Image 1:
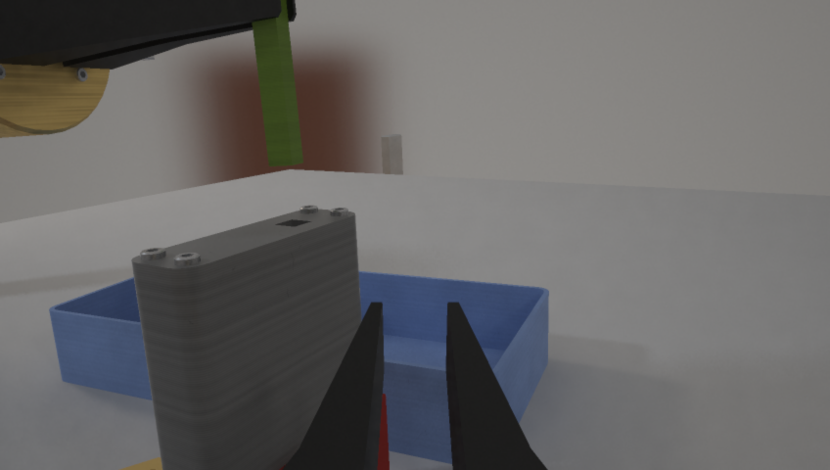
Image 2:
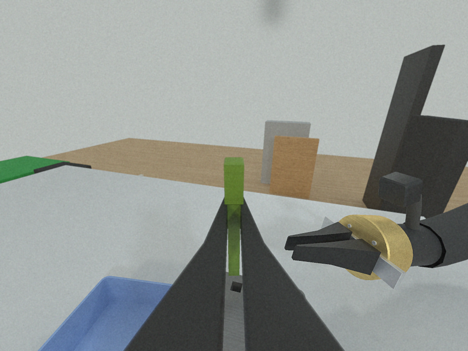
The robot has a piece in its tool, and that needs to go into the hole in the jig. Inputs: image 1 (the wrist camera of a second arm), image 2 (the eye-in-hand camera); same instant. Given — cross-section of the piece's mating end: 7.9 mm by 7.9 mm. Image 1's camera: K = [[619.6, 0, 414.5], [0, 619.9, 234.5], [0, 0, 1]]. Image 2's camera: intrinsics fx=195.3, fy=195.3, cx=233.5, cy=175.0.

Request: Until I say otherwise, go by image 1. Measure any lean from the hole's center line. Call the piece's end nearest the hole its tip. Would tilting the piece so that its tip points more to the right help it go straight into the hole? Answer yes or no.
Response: no
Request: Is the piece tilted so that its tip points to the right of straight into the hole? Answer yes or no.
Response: yes
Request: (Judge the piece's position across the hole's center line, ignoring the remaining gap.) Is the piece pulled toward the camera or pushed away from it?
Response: pushed
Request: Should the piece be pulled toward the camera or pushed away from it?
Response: pulled
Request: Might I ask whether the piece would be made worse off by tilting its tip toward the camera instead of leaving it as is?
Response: Yes
